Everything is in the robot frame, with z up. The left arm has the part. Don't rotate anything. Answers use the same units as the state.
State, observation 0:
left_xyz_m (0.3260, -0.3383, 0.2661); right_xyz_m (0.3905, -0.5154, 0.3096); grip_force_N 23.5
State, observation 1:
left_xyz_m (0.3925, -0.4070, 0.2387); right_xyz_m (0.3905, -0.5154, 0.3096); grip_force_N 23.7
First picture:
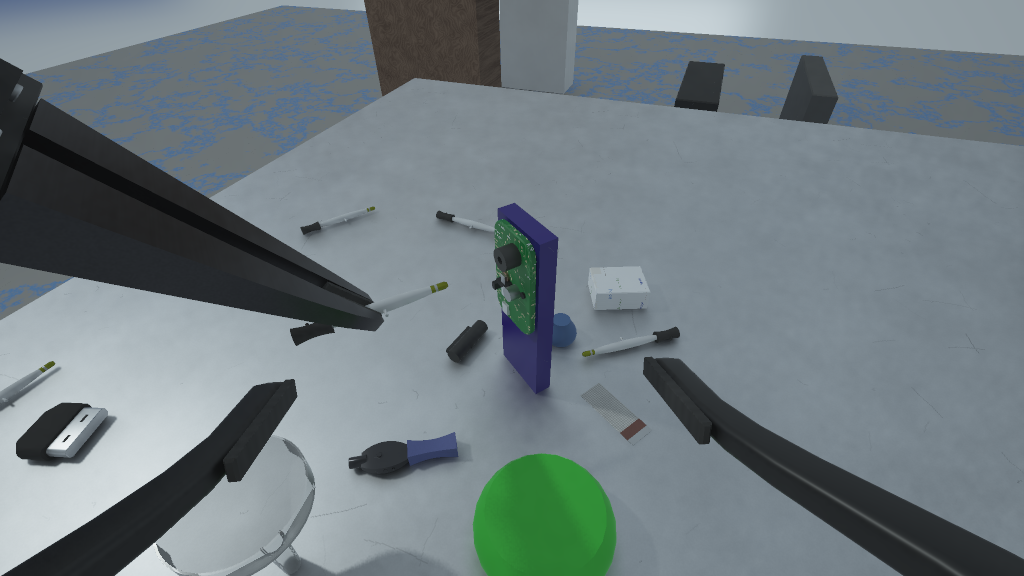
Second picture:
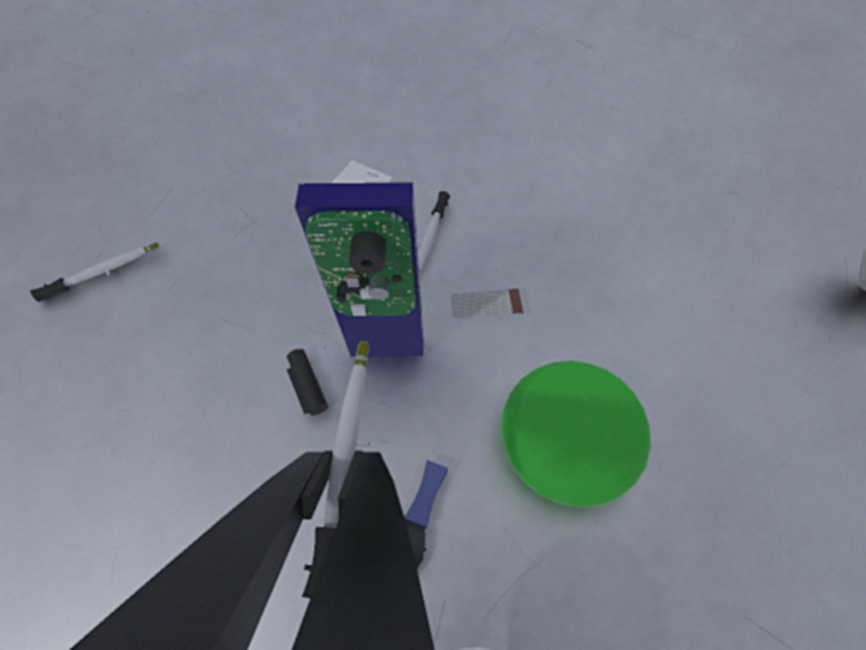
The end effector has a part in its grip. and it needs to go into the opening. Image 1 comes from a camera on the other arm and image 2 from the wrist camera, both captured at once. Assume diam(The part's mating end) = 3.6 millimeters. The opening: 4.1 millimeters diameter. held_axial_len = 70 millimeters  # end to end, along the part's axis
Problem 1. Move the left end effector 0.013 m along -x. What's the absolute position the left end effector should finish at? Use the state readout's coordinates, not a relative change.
(0.3795, -0.4070, 0.2387)
